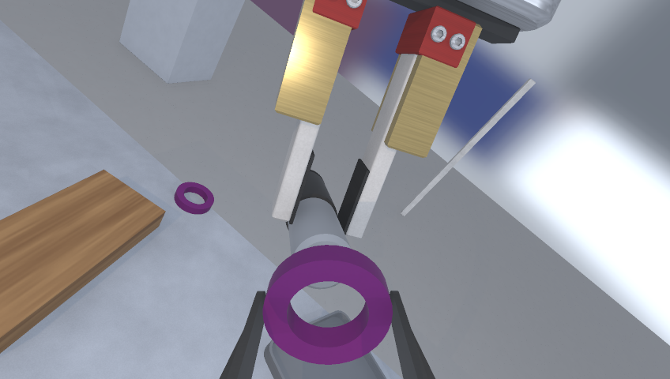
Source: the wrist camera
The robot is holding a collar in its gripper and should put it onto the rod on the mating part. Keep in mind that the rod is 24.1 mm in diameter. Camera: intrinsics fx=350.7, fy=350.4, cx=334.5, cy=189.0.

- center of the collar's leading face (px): (327, 297)
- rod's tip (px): (323, 264)
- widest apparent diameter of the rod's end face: 53 px
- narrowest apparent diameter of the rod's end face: 46 px
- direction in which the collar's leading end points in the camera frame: [-0.02, -0.36, 0.93]
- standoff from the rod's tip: 12.8 mm
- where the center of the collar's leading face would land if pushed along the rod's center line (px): (323, 277)
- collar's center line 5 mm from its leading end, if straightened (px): (330, 305)
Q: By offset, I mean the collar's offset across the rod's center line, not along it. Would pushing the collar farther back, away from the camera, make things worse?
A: Yes
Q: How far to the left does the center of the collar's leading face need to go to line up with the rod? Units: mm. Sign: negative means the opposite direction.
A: -1.4
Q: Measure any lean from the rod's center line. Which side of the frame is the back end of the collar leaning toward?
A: Left
